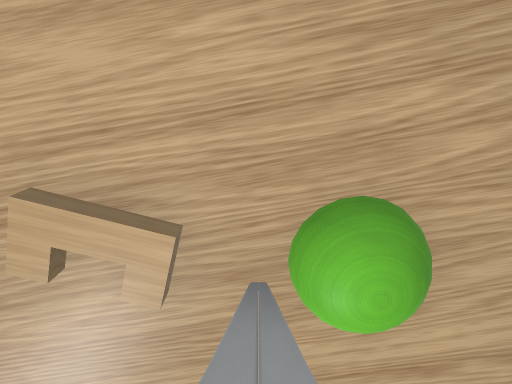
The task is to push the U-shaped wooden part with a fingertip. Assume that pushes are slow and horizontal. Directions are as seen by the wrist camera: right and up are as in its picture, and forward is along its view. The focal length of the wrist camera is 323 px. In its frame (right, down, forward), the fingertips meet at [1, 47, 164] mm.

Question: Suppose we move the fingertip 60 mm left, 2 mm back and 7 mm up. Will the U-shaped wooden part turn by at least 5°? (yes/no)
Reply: yes

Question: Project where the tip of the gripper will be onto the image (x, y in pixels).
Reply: [139, 272]

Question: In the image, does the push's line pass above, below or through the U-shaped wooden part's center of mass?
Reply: Below it
